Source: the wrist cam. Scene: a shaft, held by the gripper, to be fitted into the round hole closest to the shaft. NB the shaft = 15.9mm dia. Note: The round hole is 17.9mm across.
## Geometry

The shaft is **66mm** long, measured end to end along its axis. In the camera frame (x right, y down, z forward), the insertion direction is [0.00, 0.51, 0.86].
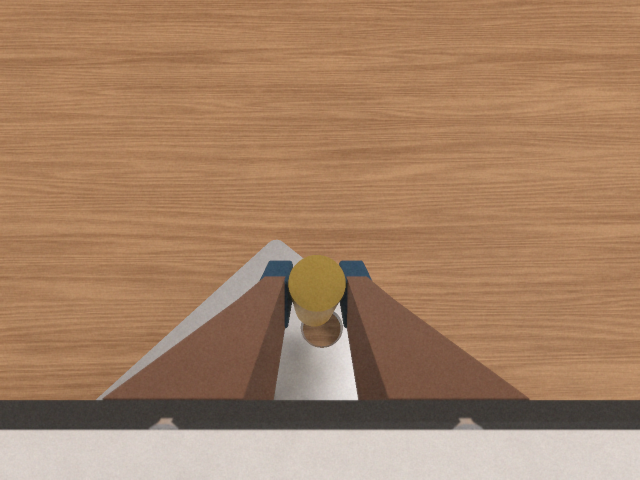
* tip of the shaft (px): (314,307)
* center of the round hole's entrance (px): (321,327)
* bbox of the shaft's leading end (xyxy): [295, 287, 333, 326]
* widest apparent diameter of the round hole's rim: 38 px
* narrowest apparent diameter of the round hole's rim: 36 px
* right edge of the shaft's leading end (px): (333,307)
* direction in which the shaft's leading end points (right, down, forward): [-0.02, 0.24, 0.97]
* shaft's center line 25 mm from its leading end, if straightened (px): (314,280)
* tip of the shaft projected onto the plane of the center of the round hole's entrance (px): (314,332)
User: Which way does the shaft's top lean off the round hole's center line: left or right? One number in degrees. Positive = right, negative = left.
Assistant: 1
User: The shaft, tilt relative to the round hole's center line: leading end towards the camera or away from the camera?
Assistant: away
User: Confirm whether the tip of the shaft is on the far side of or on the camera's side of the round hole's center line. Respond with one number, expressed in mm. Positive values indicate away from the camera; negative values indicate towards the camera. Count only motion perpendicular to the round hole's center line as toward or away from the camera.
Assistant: -2.9
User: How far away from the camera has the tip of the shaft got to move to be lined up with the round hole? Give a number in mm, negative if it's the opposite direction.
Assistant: 2.9
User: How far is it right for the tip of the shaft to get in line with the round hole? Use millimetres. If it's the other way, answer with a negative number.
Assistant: 3.6
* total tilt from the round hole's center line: 17 deg
